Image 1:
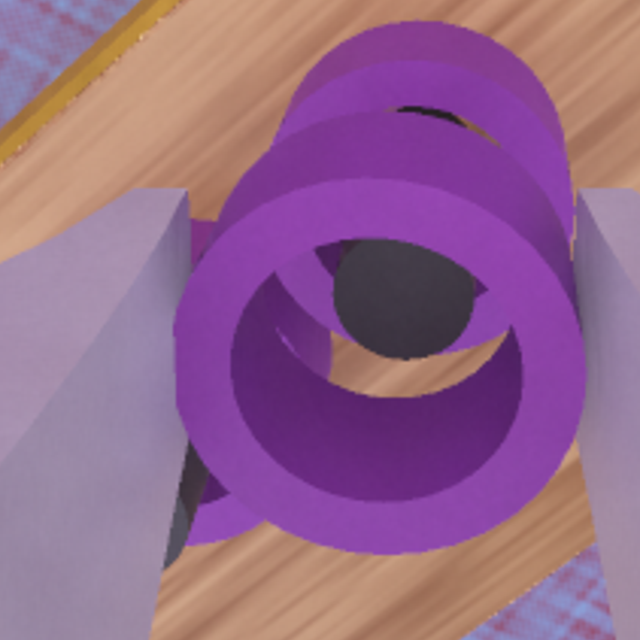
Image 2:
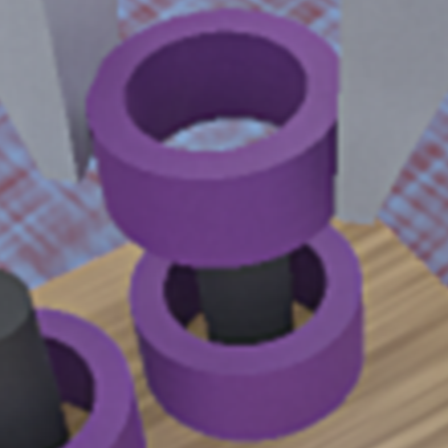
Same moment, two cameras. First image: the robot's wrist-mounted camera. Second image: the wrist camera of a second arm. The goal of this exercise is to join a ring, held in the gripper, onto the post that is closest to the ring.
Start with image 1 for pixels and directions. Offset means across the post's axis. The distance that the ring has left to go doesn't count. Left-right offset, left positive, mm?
1.2 mm
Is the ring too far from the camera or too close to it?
Too close to the camera, by 1.0 mm.
